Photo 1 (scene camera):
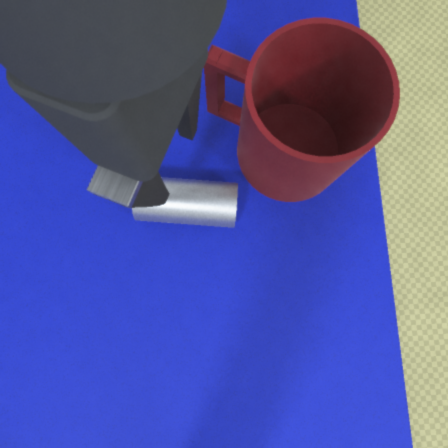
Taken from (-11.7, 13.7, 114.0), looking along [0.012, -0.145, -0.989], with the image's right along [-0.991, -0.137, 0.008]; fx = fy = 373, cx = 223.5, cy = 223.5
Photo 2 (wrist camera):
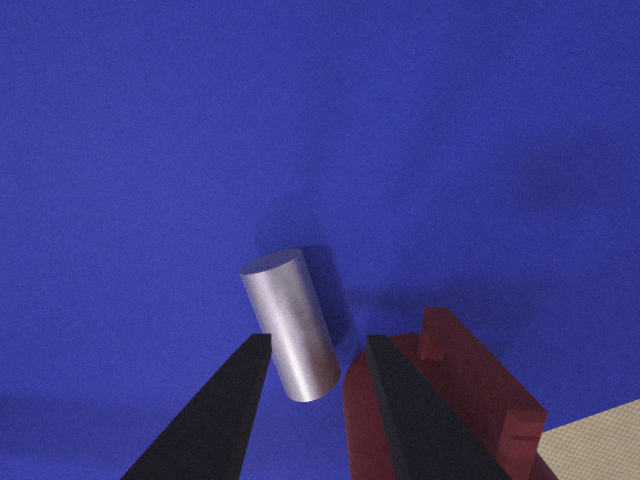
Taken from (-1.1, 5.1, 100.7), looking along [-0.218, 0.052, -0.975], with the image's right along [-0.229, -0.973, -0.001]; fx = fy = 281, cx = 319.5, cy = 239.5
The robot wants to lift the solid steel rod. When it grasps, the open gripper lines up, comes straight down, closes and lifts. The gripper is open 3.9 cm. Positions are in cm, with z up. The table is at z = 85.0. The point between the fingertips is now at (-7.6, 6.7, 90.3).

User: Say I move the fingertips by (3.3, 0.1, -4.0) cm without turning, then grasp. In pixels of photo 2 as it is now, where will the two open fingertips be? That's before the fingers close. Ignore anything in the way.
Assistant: (266, 243) and (340, 244)

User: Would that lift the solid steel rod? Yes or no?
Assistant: No

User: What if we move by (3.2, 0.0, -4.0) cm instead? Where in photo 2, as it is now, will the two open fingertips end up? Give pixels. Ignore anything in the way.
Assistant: (268, 245) and (342, 246)

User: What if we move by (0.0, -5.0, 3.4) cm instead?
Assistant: (421, 376) and (557, 377)

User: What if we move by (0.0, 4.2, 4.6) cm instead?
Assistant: (86, 476) and (235, 477)

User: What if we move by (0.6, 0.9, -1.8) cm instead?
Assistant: (255, 313) and (337, 314)

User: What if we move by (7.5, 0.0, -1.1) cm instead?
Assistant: (225, 160) and (324, 160)

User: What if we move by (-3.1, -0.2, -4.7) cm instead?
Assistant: (301, 342) and (366, 343)

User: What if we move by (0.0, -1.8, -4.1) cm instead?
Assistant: (315, 292) and (386, 293)
